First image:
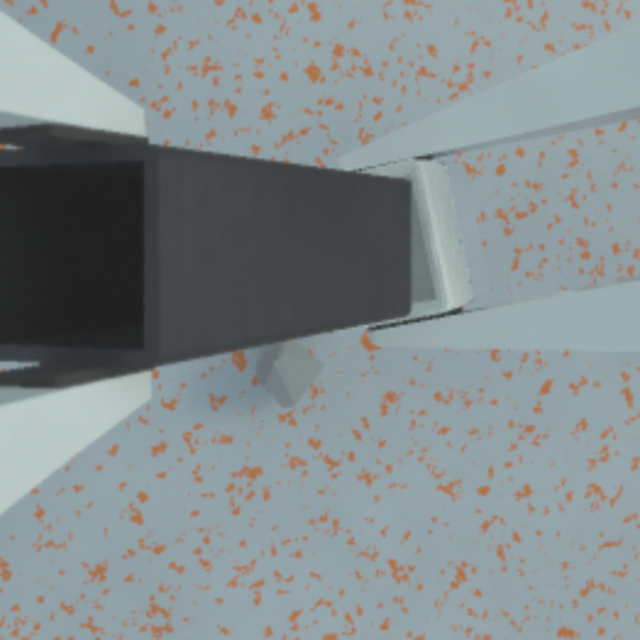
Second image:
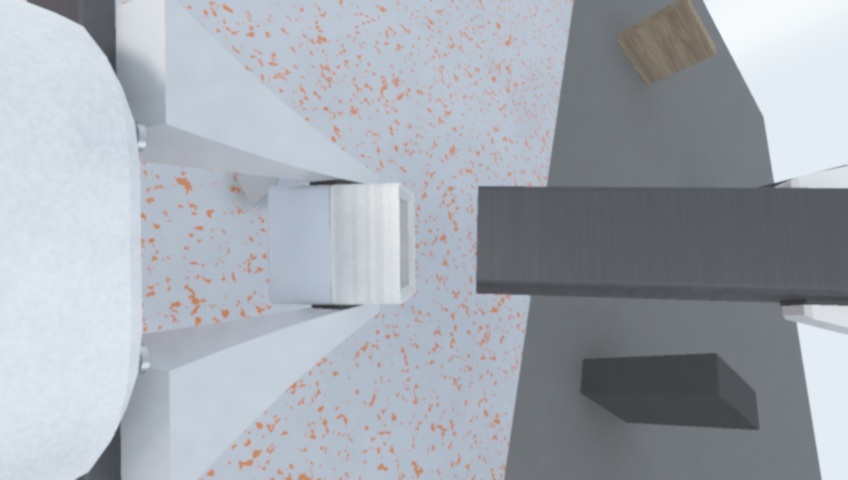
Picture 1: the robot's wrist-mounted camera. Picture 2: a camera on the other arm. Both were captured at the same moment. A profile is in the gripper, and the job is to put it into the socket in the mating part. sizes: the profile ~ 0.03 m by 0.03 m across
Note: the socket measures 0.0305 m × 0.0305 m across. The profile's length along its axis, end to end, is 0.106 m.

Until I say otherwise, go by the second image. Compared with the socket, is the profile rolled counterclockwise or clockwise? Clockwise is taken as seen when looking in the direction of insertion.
Clockwise
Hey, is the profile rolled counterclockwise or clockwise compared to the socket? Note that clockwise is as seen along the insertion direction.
Clockwise
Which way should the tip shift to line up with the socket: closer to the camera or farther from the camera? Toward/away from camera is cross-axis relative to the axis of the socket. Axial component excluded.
Farther
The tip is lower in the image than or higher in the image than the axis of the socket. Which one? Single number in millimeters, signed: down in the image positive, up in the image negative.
0.4
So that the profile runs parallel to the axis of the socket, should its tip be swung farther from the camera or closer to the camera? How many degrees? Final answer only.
0 deg
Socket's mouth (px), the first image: [361, 249]
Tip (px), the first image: [346, 247]
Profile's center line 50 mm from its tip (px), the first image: [245, 250]
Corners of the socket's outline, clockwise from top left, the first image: [291, 201], [407, 173], [434, 300], [316, 322]
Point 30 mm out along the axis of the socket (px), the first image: [312, 255]
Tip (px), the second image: [476, 243]
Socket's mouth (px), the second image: [408, 243]
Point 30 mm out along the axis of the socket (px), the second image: [497, 241]
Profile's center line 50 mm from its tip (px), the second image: [639, 246]
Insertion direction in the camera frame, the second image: [-0.99, 0.02, 0.11]
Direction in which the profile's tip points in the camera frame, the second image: [-0.99, -0.02, 0.11]
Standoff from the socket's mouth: 23.1 mm
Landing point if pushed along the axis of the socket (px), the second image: [405, 244]
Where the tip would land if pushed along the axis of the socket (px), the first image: [381, 243]
